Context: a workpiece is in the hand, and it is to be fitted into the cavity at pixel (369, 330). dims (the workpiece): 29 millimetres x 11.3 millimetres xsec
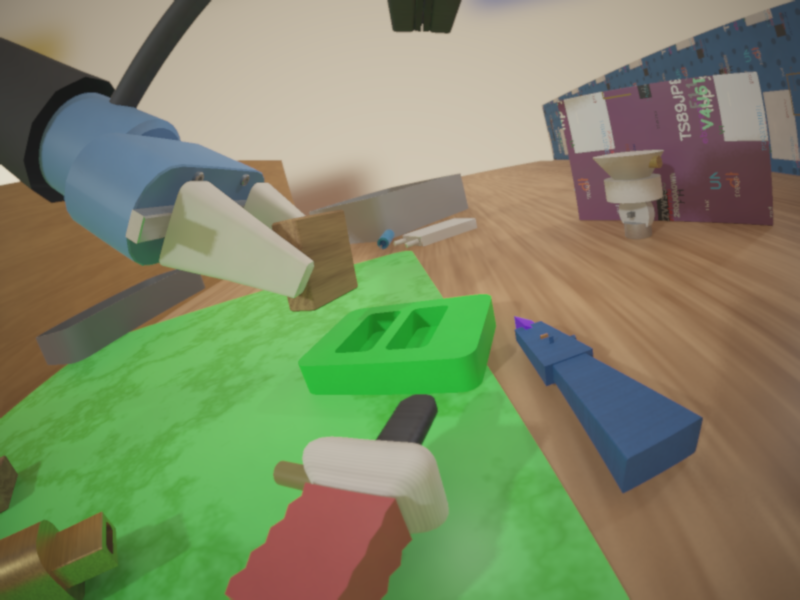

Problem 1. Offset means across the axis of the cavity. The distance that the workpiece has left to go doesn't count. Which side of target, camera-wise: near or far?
Far.
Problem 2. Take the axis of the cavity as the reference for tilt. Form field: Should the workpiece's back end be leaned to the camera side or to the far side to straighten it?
The back end should be leaned 3° to the camera side.
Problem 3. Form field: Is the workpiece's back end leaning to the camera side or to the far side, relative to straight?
The back end leans 3° to the far side.
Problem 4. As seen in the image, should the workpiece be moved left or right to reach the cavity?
Right
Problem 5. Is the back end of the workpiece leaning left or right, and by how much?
Right, 5°
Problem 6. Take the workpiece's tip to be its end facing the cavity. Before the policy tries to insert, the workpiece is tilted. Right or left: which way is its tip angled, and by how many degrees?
Left, 5 degrees
